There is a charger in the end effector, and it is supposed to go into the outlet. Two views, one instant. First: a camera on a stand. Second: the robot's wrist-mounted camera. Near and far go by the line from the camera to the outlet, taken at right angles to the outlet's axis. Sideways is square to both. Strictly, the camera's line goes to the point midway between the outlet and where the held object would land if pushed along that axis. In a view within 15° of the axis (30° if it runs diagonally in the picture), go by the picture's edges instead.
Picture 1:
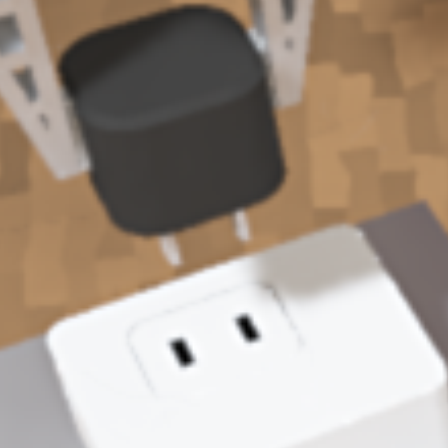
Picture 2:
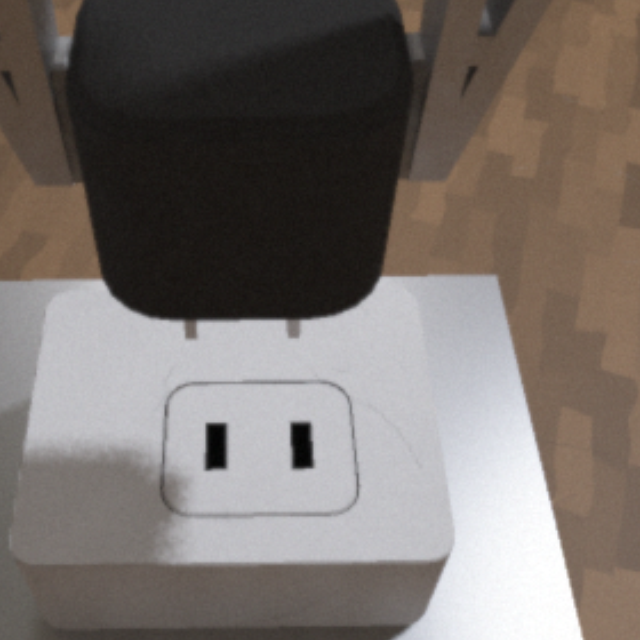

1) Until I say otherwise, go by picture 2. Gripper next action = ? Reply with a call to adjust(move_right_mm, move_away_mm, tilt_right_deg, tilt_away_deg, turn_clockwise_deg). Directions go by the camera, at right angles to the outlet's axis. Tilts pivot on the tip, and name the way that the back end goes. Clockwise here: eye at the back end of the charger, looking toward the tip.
adjust(2.3, -2.5, 0, 0, 0)
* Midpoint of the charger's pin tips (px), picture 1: (205, 242)
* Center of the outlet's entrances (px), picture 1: (215, 340)
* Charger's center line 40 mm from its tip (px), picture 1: (162, 71)
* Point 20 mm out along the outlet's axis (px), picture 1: (195, 266)
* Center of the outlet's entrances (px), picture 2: (259, 445)
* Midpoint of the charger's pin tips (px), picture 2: (242, 320)
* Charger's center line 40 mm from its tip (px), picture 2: (239, 54)
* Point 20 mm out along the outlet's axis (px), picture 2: (260, 368)
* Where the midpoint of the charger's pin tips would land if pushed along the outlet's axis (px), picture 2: (243, 431)
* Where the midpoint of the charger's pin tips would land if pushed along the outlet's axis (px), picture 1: (231, 344)
